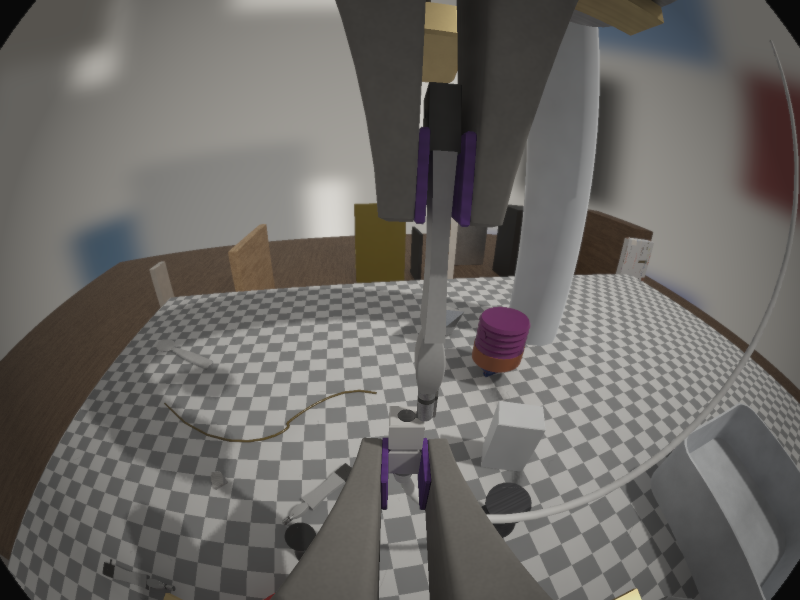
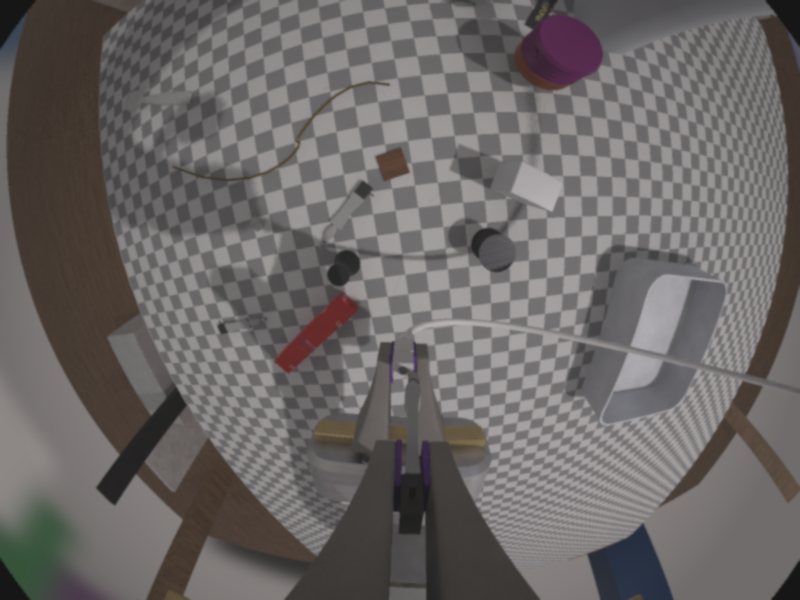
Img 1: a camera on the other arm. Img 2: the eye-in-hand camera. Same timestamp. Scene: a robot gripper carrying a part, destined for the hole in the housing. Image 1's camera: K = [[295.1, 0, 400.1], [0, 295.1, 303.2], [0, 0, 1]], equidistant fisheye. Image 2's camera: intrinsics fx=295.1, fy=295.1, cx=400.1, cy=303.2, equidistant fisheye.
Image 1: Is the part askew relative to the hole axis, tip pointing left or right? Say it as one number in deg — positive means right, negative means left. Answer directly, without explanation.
1.2

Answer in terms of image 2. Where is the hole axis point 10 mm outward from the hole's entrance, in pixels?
[402, 384]

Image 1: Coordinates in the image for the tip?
[424, 416]

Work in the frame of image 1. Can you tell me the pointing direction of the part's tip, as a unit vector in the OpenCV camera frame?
[-0.02, 0.93, 0.36]

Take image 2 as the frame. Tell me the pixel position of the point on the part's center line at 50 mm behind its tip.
[411, 464]

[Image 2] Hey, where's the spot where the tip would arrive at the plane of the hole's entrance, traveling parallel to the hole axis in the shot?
[412, 373]

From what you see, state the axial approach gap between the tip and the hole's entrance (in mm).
1.3 mm

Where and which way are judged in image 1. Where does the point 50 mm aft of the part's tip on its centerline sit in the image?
[438, 200]

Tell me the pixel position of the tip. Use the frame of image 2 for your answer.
[412, 375]

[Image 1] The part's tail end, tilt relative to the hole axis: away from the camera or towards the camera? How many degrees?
Away, 3.3°

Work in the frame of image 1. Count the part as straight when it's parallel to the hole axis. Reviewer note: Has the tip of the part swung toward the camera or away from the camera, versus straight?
The tip has swung 3.3° toward the camera.

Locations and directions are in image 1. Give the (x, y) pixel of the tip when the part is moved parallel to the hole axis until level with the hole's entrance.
[424, 419]

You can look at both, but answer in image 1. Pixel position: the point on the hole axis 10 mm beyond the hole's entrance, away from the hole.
[408, 386]

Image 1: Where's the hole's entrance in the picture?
[406, 415]

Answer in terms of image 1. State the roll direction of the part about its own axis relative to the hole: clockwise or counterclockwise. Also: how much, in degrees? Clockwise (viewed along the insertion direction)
0.0°

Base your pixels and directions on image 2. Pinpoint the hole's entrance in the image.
[402, 370]
